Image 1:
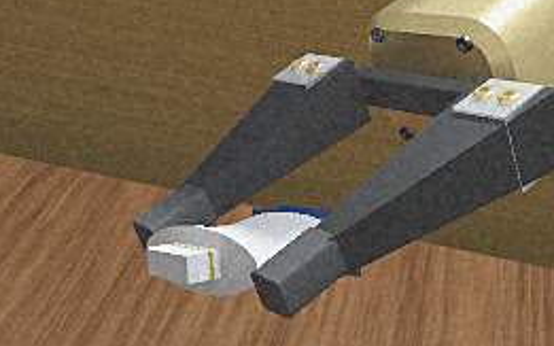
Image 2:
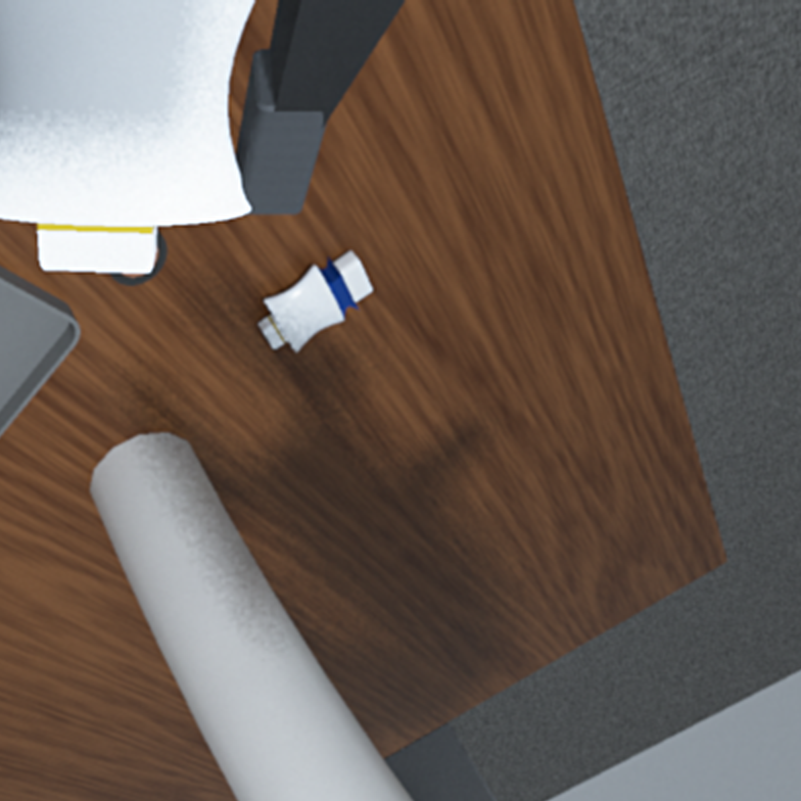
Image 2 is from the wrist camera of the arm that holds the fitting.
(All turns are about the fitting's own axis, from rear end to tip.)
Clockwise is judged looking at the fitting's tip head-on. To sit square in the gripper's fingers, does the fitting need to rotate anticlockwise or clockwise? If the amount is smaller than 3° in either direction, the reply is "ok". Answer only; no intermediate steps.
clockwise
